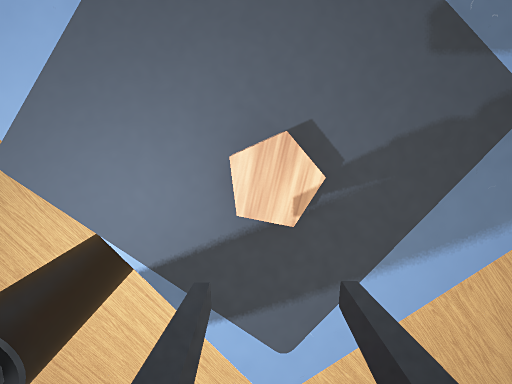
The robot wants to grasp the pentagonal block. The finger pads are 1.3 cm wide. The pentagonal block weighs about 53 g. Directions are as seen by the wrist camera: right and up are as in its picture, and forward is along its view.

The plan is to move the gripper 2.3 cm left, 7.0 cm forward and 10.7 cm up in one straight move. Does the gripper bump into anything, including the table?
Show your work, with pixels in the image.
Path of the gripper's tip: (275, 293) to (235, 106)
Height above the table: 9.8 cm to 0.6 cm
After 9.6 cm, a finger hits the pentagonal block at (286, 131).
Answer: Yes.

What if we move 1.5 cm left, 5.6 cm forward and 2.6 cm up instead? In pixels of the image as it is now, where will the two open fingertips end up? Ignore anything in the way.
(204, 218) and (288, 218)

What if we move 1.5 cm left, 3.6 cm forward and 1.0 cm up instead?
(197, 250) and (292, 249)

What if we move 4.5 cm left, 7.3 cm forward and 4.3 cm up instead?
(168, 194) and (243, 194)

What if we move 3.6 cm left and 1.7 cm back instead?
(100, 315) and (257, 314)

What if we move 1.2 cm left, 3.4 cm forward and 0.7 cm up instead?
(202, 256) and (298, 256)

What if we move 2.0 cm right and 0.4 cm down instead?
(256, 303) and (384, 301)

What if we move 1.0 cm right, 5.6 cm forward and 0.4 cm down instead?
(242, 263) and (324, 263)

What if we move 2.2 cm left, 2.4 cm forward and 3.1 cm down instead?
(177, 333) and (282, 332)
